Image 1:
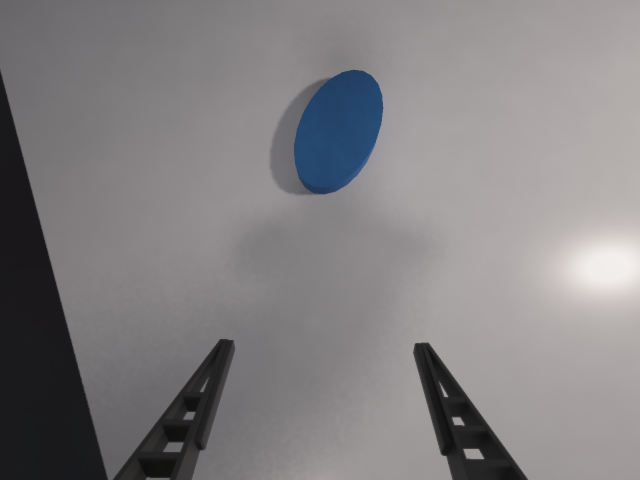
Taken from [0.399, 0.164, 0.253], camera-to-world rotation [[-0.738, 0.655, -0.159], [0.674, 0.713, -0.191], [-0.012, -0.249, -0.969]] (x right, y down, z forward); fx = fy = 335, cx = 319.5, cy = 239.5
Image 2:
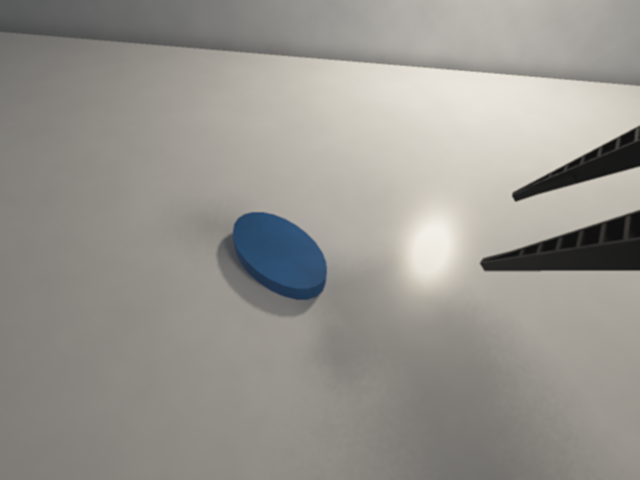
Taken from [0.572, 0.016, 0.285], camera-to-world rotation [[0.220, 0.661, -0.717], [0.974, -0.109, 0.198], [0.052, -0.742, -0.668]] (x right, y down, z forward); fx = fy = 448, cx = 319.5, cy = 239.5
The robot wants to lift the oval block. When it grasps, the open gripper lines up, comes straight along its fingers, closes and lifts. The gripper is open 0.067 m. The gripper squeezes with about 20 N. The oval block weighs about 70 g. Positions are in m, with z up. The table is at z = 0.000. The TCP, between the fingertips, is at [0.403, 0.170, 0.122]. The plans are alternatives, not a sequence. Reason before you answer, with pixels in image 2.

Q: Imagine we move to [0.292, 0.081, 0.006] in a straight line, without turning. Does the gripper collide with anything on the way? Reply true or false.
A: Path of the gripper's tip: [499, 227] to [306, 256]
Height above the table: 0.122 m to 0.006 m
After 0.168 m, a finger hits the oval block at [295, 284].
Answer: true

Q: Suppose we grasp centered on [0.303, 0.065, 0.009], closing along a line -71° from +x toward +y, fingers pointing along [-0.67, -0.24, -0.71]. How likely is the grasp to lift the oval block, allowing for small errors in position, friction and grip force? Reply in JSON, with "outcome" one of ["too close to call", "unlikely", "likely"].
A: Open fingertips: [255, 278] and [323, 251]
Their height above the table: 0.009 m
Way in: clear.
The fingers overlap it by 0.009 m from their tips.
Width at the pads: 0.059 m
Once gripped, the pads press on it about 15° from head-on.
Weight: about 70 g
Center of mass: [278, 252]
The pads can hold that.
Answer: {"outcome": "likely"}

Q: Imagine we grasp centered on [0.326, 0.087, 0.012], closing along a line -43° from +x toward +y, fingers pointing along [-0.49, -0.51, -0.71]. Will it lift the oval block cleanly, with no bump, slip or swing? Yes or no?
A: Open fingertips: [299, 305] and [340, 255]
Their height above the table: 0.012 m
Way in: clear.
The fingers overlap it by 0.003 m from their tips.
They only catch its edge, so the first finger pushes it aside.
Answer: No

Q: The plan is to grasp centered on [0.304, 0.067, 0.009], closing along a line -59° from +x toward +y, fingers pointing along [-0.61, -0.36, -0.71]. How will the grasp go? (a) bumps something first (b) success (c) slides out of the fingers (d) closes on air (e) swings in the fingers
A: Open fingertips: [262, 284] and [321, 249]
Their height above the table: 0.009 m
Way in: clear.
The fingers overlap it by 0.010 m from their tips.
Width at the pads: 0.057 m
Once gripped, the pads press on it about 15° from head-on.
Weight: about 70 g
Center of mass: [278, 252]
The pads can hold that.
Answer: b

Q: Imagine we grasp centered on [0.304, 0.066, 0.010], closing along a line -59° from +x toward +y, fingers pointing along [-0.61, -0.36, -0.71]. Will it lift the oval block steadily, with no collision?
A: Open fingertips: [260, 284] and [320, 248]
Their height above the table: 0.010 m
Way in: clear.
The fingers overlap it by 0.009 m from their tips.
Width at the pads: 0.058 m
Once gripped, the pads press on it about 15° from head-on.
Weight: about 70 g
Center of mass: [278, 252]
The pads can hold that.
Answer: Yes.
